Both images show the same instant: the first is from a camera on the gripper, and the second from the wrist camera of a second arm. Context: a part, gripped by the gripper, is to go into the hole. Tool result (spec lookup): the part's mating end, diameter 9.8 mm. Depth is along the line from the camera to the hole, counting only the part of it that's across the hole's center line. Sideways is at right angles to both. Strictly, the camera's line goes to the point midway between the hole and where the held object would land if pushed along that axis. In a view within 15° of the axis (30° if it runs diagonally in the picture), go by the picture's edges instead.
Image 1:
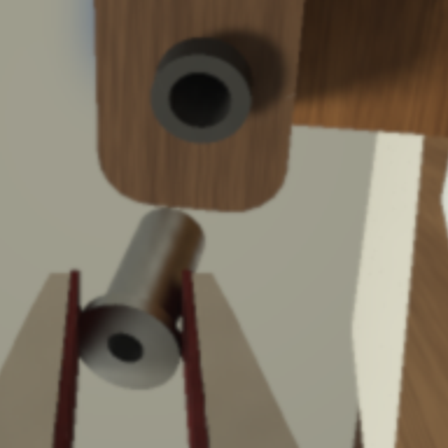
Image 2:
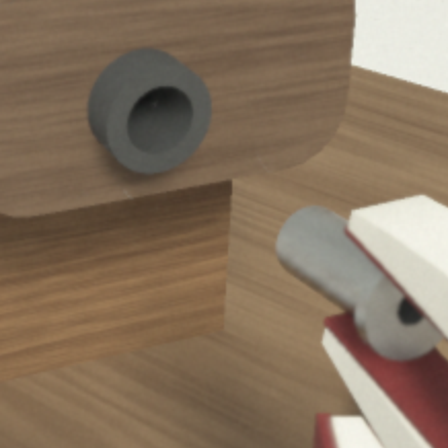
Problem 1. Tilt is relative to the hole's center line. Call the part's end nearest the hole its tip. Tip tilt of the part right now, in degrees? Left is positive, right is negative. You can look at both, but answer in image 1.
-6.8°
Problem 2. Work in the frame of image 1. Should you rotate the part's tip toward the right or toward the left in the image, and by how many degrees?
Toward the left, 6.8°
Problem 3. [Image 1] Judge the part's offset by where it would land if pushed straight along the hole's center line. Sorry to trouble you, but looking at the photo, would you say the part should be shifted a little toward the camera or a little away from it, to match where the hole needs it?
away
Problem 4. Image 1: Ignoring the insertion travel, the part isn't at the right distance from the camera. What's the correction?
Move it farther from the camera.
